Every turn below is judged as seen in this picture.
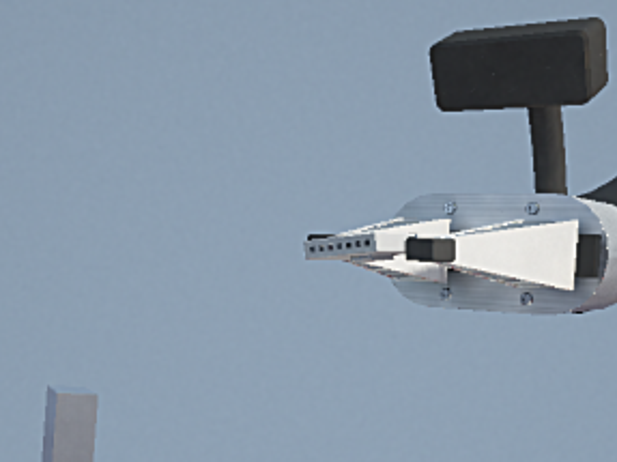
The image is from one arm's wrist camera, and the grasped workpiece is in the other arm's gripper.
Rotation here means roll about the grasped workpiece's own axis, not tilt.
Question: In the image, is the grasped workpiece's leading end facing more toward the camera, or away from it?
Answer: toward

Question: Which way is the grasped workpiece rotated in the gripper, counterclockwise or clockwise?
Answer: counterclockwise
